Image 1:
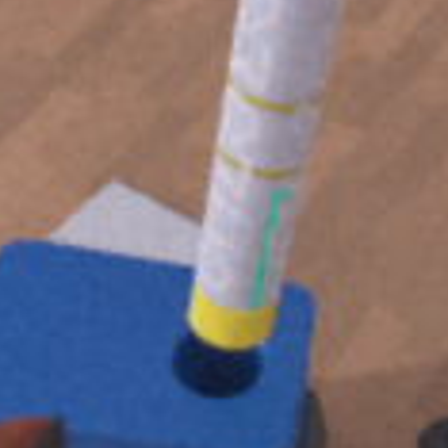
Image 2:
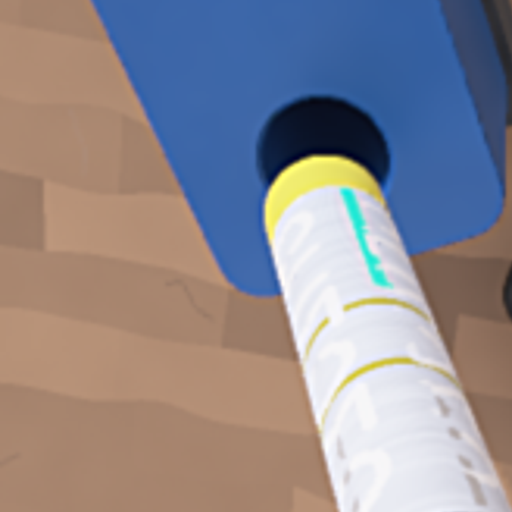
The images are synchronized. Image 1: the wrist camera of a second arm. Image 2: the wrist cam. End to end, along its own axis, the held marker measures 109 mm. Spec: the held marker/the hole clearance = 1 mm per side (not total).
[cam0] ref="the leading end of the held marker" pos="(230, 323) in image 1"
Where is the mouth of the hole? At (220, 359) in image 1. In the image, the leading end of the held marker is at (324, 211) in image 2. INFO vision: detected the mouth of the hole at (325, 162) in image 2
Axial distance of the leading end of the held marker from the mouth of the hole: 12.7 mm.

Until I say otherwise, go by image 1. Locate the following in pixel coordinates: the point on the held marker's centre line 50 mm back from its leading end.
(270, 114)
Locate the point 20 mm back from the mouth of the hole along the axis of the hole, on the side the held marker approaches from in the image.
(221, 301)
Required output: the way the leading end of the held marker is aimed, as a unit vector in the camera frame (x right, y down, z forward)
[-0.23, 0.77, 0.59]
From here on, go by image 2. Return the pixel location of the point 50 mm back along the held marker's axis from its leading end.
(386, 396)
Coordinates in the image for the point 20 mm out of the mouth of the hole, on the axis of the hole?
(310, 223)
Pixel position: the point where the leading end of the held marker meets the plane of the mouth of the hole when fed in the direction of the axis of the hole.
(333, 173)
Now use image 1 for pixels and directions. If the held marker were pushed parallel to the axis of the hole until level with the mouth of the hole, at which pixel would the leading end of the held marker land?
(229, 358)
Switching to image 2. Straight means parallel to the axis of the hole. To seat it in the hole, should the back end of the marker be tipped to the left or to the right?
left
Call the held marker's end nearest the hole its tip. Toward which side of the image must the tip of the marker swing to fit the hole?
Right
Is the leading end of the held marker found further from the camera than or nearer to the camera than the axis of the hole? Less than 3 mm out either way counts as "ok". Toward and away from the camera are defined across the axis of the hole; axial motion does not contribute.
ok
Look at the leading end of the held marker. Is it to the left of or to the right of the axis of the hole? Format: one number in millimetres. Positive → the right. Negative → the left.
1
